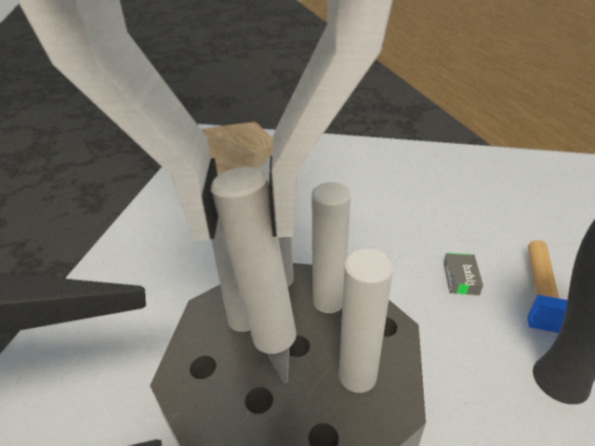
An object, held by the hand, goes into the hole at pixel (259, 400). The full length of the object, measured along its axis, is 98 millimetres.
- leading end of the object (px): (285, 381)
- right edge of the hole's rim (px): (273, 397)
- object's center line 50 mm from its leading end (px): (265, 296)
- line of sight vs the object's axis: 35°
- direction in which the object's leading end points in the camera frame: [0.12, 0.81, 0.57]
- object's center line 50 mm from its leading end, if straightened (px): (278, 302)
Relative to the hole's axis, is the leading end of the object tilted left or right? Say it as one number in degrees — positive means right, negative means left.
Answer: 5
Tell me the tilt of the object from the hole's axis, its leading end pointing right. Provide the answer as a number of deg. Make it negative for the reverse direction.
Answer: 5
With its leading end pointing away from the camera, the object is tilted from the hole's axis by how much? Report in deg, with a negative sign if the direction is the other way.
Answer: -4
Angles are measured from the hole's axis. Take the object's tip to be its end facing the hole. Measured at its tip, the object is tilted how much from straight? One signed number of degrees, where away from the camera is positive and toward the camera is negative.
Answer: -4°
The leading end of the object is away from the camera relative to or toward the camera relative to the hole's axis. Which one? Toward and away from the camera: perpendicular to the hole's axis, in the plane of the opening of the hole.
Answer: away
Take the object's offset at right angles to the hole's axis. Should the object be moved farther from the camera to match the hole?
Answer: No
